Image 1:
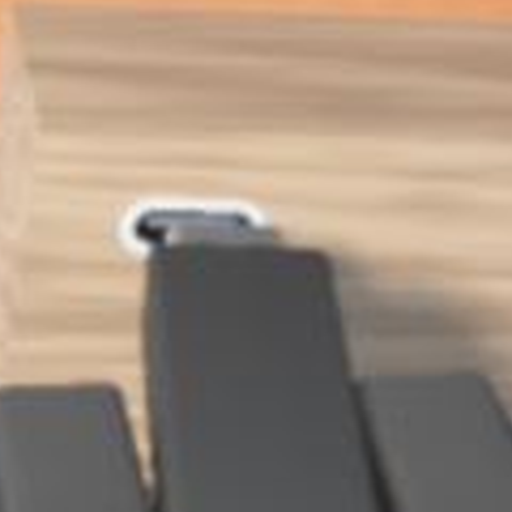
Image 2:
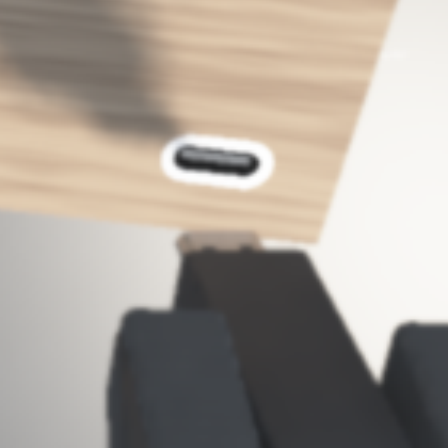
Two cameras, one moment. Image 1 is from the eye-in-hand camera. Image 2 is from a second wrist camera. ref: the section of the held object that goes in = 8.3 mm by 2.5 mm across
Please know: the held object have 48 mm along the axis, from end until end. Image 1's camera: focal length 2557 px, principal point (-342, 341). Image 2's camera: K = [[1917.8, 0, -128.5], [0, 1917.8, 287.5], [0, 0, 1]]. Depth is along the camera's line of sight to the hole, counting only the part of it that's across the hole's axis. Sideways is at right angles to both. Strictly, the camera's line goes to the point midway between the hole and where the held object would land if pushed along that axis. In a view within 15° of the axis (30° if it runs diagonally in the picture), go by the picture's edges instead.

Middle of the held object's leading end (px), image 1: (225, 237)
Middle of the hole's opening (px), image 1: (192, 227)
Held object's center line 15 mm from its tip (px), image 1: (241, 357)
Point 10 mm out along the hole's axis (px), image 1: (218, 303)
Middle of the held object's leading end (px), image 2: (216, 239)
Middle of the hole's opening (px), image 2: (216, 161)
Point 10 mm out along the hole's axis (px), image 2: (233, 216)
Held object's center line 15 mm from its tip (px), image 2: (261, 334)
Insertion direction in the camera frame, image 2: [-0.01, -0.57, 0.82]
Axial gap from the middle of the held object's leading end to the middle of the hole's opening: 8 mm
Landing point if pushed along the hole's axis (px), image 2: (204, 196)
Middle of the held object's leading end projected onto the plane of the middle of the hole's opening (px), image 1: (205, 180)

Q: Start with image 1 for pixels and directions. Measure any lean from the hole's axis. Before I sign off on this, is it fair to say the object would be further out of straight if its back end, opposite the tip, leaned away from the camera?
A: No

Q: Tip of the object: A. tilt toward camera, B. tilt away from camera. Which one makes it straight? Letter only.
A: A

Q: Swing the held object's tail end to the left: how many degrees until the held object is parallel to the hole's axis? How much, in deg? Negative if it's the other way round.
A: -6

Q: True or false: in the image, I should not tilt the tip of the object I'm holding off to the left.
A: False

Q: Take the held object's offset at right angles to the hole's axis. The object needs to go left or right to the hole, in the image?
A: Left

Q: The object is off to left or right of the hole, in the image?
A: Right

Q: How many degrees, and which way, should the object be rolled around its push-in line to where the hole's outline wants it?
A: 4° clockwise.

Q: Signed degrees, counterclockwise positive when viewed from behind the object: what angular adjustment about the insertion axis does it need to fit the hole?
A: -4

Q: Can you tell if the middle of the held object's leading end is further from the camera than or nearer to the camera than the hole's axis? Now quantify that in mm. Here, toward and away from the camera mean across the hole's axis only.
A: Nearer, 4 mm

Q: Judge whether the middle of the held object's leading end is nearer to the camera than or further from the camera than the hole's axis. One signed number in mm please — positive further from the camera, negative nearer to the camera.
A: -4

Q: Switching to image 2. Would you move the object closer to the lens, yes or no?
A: Yes

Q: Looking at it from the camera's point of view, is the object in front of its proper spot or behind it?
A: behind

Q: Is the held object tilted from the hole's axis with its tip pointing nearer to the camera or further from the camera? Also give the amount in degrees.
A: Nearer, 3°

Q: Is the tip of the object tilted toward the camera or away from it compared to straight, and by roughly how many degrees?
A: Toward the camera, 3°
